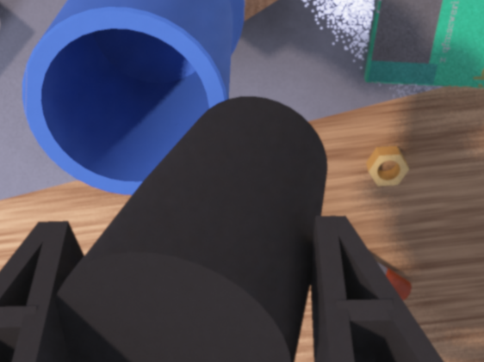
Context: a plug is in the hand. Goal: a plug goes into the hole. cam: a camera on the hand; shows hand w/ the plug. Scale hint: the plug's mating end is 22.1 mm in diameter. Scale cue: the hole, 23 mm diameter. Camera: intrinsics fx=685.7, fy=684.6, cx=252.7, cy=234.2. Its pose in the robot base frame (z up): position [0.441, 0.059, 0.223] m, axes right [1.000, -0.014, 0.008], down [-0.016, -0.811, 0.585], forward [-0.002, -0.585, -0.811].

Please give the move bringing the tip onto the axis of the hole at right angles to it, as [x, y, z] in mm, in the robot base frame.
[-17.9, 5.1, 0.0]

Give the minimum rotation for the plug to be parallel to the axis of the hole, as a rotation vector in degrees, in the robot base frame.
[0, 14, 0]

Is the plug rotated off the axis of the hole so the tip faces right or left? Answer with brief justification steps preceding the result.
Tip at [256, 162]
30 mm back along its center line: [189, 309]
If it were straight, that would be at [260, 312]
The difference has a component of 69.7 px left
At about 9.94 px/mm, that's 69.7 / 9.94 = 7.0 mm
Its rear end leans asin(7.0 / 30) = 13° that way, so its tip points right
Answer: right

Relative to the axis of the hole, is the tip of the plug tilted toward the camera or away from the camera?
toward

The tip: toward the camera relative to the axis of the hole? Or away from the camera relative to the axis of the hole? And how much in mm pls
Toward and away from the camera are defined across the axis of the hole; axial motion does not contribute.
away, 1.6 mm

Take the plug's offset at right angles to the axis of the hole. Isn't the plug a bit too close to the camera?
No

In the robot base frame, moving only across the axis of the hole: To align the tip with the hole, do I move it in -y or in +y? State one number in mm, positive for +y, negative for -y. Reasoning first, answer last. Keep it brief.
Move right ≈ -18.6 mm, along [0.98, -0.19, 0.00]
Move away from the camera ≈ -1.6 mm, along [-0.19, -0.98, 0.00]
y: -18.6 × -0.19 + -1.6 × -0.98 = 5.1 mm
Answer: 5.1

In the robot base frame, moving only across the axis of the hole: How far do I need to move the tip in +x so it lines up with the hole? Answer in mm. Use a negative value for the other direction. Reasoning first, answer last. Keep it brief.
Move right ≈ -18.6 mm, along [0.98, -0.19, 0.00]
Move away from the camera ≈ -1.6 mm, along [-0.19, -0.98, 0.00]
x: -18.6 × 0.98 + -1.6 × -0.19 = -17.9 mm
Answer: -17.9

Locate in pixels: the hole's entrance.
[125, 110]

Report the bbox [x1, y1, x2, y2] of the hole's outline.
[41, 28, 209, 181]

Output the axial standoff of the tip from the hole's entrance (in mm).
6.1 mm

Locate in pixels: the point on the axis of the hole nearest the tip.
[119, 130]

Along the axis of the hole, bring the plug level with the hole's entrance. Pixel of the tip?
[256, 141]

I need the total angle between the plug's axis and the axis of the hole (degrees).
14 deg
